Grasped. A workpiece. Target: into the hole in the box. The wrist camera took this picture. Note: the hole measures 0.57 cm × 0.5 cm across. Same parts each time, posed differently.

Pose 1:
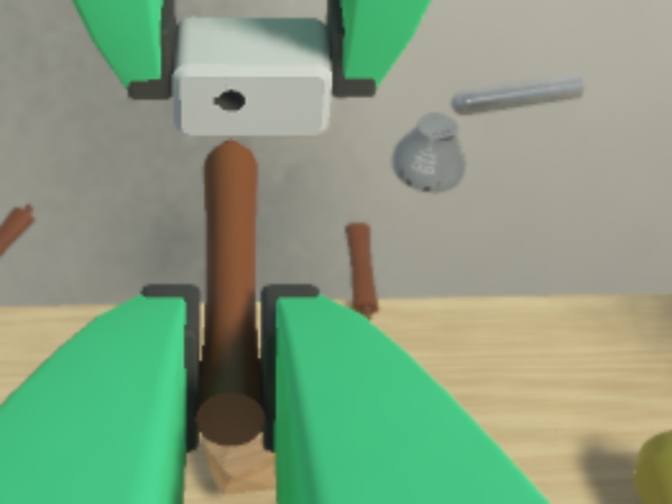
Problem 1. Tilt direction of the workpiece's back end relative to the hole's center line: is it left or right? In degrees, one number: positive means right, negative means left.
0
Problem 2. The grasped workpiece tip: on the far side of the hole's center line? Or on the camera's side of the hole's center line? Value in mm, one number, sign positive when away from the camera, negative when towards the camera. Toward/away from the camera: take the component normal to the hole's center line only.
-0.1
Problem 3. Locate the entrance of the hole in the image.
[231, 100]
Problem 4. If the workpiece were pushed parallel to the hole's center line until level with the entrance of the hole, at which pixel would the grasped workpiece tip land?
[231, 100]
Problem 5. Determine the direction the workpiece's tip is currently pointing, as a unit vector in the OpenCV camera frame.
[-0.01, -0.71, 0.71]

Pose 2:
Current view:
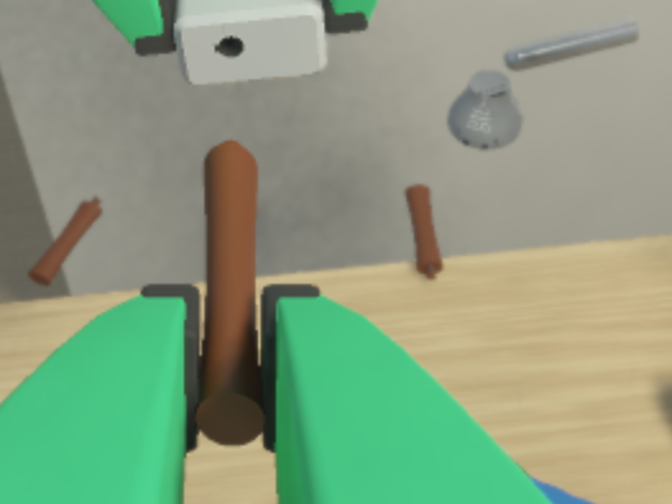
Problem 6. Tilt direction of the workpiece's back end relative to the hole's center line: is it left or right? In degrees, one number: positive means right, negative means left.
0
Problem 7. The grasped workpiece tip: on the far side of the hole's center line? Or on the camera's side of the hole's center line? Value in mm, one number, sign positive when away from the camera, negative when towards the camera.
-0.2
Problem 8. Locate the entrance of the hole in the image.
[231, 47]
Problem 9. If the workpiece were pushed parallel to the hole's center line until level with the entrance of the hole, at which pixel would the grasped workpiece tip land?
[230, 46]
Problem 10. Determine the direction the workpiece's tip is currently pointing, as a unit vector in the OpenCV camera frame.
[-0.01, -0.71, 0.71]

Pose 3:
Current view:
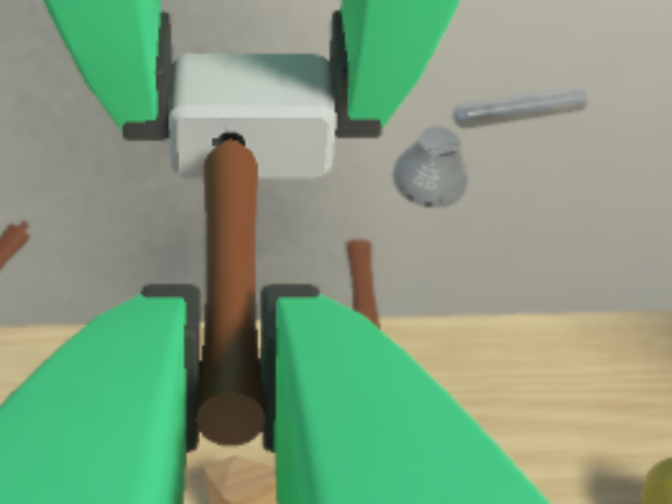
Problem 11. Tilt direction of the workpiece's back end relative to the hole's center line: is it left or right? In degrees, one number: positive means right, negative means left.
0
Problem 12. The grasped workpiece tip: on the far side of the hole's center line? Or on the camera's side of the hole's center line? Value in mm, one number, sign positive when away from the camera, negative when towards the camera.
0.0
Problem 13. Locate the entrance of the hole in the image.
[230, 142]
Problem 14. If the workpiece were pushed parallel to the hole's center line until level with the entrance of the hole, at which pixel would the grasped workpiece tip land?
[230, 142]
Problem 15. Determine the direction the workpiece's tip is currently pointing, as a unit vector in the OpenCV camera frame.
[-0.01, -0.71, 0.71]

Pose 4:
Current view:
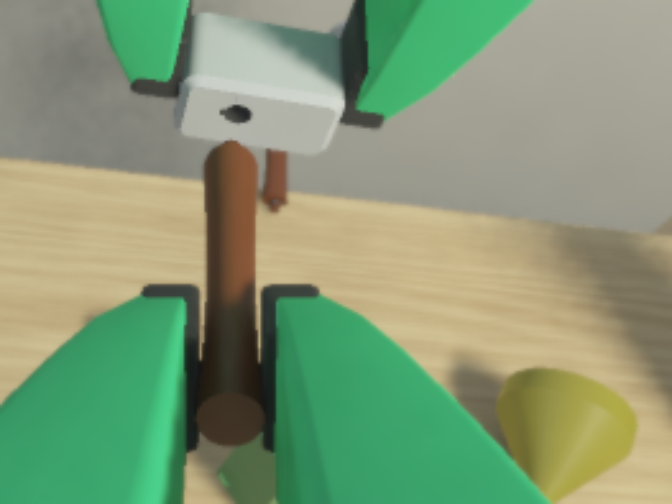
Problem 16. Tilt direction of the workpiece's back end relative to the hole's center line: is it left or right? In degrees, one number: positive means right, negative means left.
+2
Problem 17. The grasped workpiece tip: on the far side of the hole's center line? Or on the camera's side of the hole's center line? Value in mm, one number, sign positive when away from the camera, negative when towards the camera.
+0.9
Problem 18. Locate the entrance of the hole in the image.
[238, 114]
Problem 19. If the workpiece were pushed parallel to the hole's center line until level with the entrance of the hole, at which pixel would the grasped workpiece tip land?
[232, 117]
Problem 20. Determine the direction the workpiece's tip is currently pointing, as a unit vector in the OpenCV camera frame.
[-0.01, -0.71, 0.71]

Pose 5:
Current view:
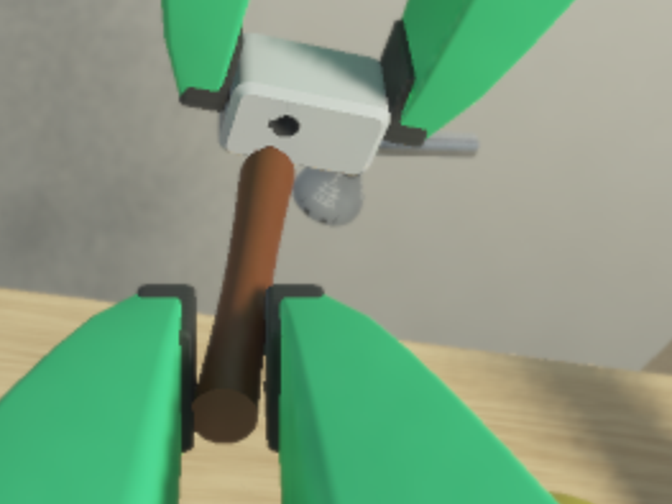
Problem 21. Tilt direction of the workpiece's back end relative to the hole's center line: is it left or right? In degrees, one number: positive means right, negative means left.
-8
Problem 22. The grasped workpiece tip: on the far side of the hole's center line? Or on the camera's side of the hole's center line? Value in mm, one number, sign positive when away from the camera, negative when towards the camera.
+0.6
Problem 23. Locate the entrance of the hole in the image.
[285, 126]
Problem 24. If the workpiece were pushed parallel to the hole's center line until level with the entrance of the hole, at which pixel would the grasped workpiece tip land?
[269, 130]
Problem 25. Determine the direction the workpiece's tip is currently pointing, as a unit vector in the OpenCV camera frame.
[0.13, -0.68, 0.72]

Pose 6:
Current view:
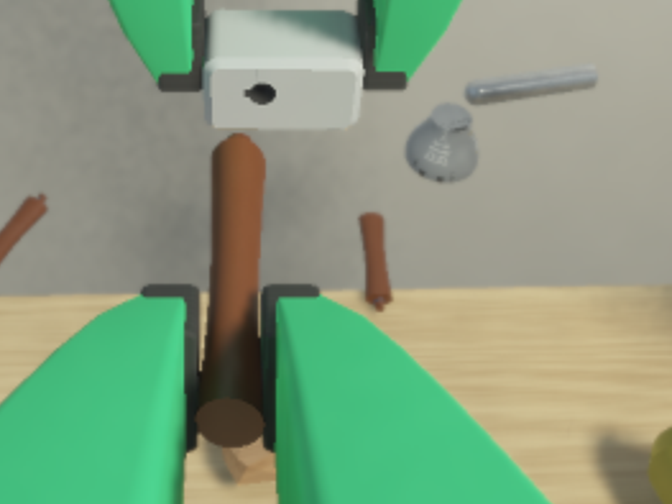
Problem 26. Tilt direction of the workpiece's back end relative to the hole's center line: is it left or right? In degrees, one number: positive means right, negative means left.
-1
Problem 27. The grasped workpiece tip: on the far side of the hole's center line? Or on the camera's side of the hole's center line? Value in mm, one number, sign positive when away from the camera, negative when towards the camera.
-0.9
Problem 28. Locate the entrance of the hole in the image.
[262, 94]
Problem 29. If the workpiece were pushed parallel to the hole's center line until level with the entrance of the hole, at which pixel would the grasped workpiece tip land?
[239, 90]
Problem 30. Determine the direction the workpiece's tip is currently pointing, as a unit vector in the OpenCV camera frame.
[0.02, -0.74, 0.67]

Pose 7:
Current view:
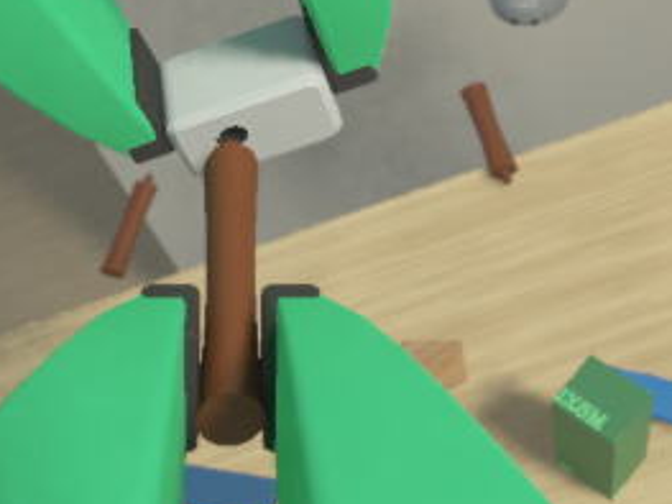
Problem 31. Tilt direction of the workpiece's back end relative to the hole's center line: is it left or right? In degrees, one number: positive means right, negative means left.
-7
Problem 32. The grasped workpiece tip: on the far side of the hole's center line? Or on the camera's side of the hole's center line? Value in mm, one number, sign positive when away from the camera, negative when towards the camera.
+0.9
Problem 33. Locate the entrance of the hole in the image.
[233, 136]
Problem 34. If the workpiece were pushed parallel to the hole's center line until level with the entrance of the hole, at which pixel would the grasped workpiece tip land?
[229, 140]
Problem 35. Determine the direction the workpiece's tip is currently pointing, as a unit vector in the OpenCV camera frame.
[-0.01, -0.71, 0.71]

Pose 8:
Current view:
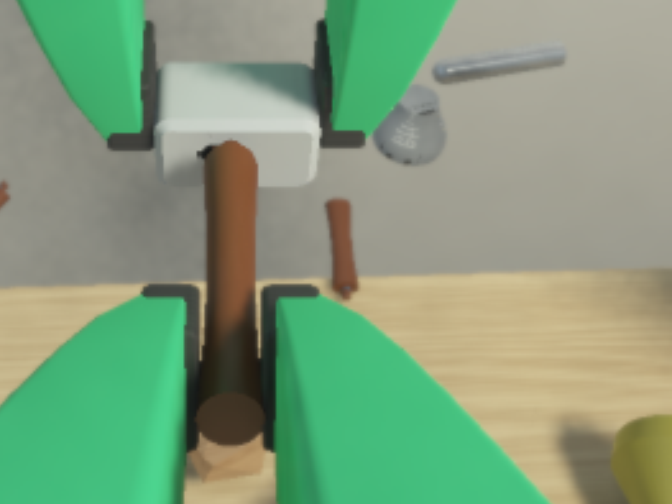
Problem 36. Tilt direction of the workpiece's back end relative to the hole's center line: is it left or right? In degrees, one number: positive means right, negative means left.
-1
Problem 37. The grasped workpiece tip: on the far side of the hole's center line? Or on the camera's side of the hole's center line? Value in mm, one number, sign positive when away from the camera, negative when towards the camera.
-2.1
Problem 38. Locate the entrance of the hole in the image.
[215, 154]
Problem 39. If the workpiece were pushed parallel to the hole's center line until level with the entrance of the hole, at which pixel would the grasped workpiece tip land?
[230, 145]
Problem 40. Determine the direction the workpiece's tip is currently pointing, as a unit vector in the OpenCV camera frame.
[-0.01, -0.71, 0.71]
